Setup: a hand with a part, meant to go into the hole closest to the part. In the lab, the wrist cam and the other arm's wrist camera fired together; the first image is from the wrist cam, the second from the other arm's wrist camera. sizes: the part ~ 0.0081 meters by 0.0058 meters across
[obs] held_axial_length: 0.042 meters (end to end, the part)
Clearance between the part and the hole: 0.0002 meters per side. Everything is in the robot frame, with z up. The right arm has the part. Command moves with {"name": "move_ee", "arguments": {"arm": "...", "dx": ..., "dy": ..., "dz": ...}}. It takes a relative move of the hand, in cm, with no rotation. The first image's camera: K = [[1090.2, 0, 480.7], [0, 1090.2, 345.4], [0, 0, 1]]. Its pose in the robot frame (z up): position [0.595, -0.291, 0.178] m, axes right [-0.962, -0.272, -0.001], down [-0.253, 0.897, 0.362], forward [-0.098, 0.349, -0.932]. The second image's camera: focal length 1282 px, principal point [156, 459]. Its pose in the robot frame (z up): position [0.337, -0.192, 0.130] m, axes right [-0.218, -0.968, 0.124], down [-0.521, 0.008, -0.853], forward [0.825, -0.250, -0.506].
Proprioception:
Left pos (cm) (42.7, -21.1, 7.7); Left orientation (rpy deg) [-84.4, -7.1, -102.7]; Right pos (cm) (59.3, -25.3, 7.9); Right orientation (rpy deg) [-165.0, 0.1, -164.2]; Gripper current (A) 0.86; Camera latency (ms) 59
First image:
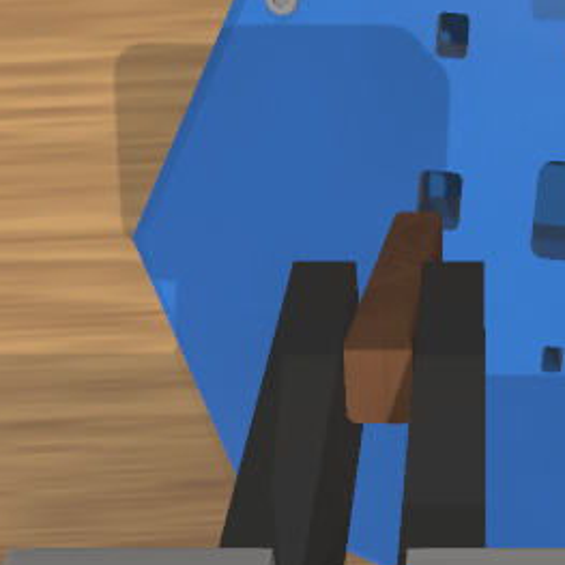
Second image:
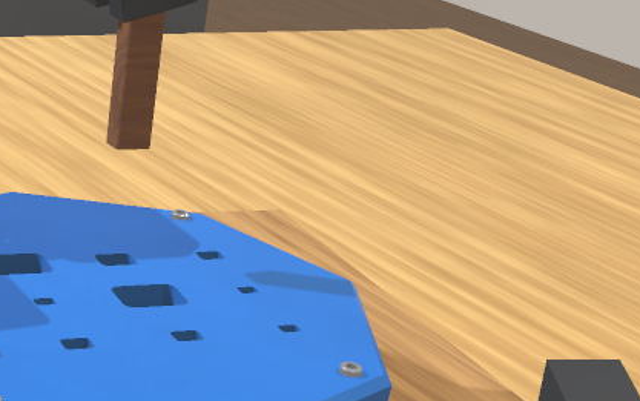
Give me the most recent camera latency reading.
59 ms

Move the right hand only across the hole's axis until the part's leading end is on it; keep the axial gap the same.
{"name": "move_ee", "arguments": {"arm": "right", "dx": -0.2, "dy": 0.0, "dz": 0.0}}
